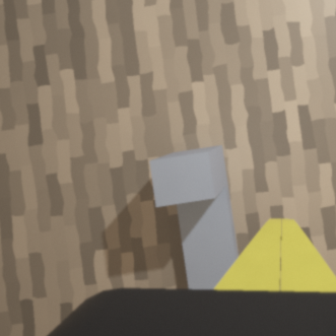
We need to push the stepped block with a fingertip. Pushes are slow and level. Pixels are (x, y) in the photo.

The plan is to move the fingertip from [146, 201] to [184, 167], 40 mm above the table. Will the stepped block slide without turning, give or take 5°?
No.
